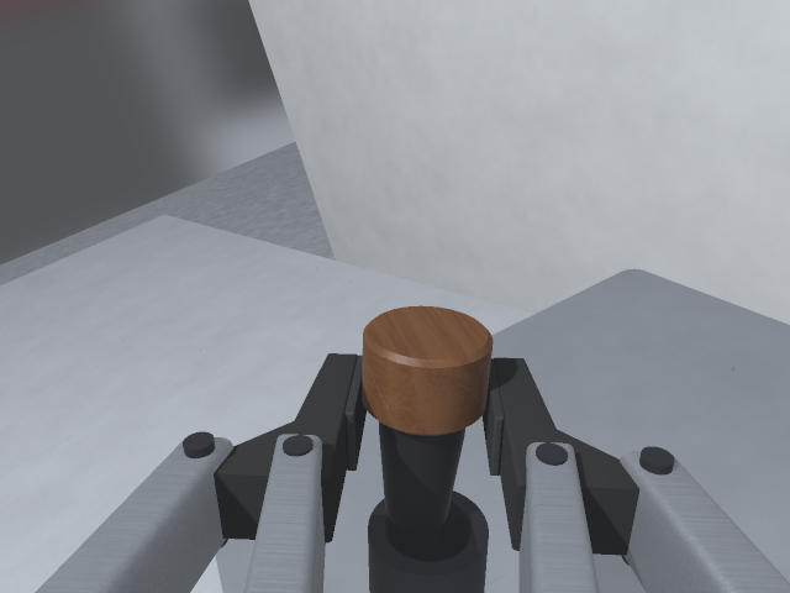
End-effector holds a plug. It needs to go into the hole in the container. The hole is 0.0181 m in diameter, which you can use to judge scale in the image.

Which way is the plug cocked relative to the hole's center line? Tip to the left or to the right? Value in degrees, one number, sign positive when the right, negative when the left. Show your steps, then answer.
Tip at (416, 508)
30 mm back along its center line: (424, 386)
If it were straight, that would be at (418, 386)
The difference has a component of 5.9 px to the right
At about 5.2 px/mm, that's 5.9 / 5.2 = 1.1 mm
Its rear end leans asin(1.1 / 30) = 2° that way, so its tip points to the left
Answer: -2

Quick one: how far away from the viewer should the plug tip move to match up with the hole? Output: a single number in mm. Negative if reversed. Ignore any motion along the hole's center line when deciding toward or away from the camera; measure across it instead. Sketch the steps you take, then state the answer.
Tip at (416, 508), hole at (428, 526)
Gap along the axis ≈ 1.3 mm
Pushed straight in, it lands at (416, 513)
Its miss has a component of 13.2 px away from the viewer
Scale that way ≈ 3.5 px/mm
Offset = 13.2 / 3.5 = 3.8 mm
Answer: -3.8
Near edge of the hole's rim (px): (427, 561)
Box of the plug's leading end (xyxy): [385, 486, 448, 531]
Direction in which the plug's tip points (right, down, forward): [-0.04, 0.92, 0.39]
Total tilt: 2°
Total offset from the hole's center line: 4.5 mm
